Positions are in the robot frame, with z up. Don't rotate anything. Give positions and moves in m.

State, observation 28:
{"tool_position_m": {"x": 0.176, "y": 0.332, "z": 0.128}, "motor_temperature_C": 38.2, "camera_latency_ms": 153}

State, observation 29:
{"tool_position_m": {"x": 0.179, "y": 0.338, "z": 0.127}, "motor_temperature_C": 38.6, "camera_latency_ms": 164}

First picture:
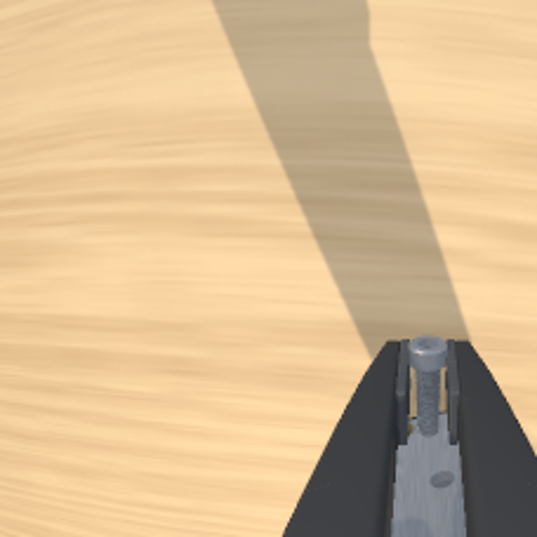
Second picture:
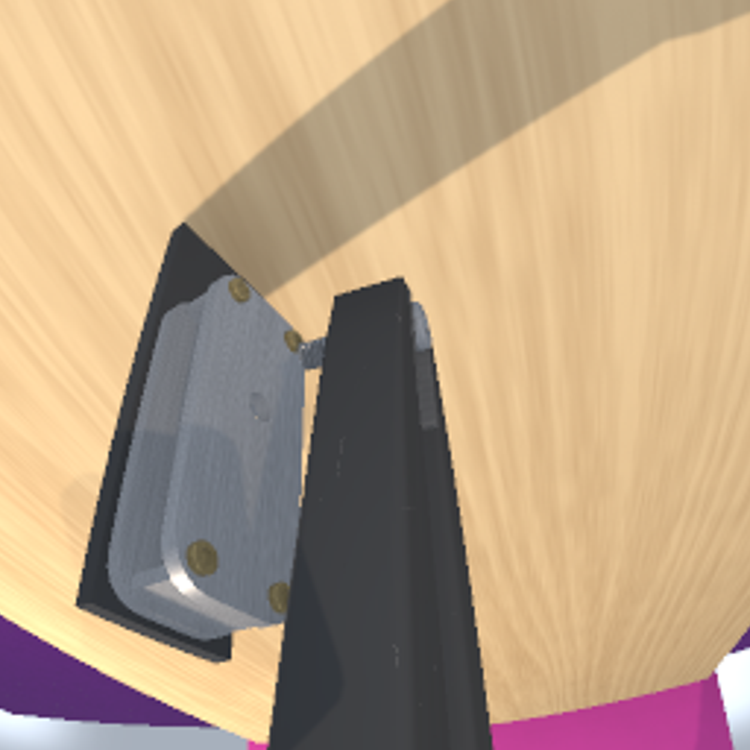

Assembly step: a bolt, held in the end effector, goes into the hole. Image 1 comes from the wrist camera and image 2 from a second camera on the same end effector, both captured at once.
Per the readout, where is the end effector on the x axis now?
0.179
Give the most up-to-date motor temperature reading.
38.6 C
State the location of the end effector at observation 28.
{"x": 0.176, "y": 0.332, "z": 0.128}
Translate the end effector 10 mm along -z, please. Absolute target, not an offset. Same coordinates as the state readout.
{"x": 0.179, "y": 0.338, "z": 0.117}
